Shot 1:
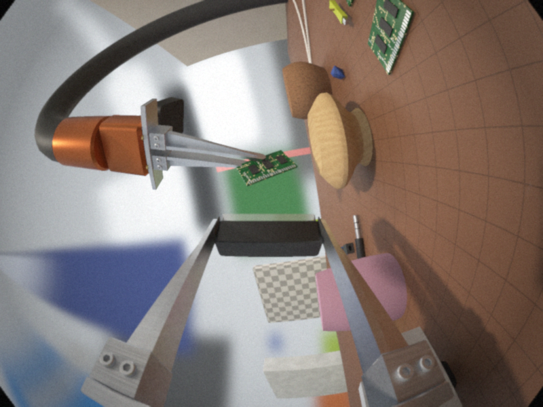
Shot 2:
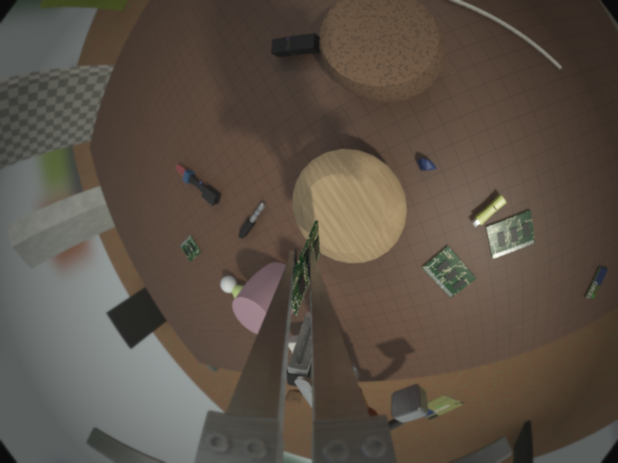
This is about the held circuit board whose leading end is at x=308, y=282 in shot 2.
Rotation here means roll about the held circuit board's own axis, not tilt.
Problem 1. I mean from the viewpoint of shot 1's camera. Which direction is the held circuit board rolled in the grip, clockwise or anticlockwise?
anticlockwise

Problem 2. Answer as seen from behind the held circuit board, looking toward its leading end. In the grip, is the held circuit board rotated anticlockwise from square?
no

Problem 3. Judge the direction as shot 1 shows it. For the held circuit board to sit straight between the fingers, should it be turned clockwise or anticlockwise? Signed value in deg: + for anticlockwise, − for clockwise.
-18

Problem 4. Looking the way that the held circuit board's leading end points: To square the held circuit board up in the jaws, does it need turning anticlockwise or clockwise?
anticlockwise
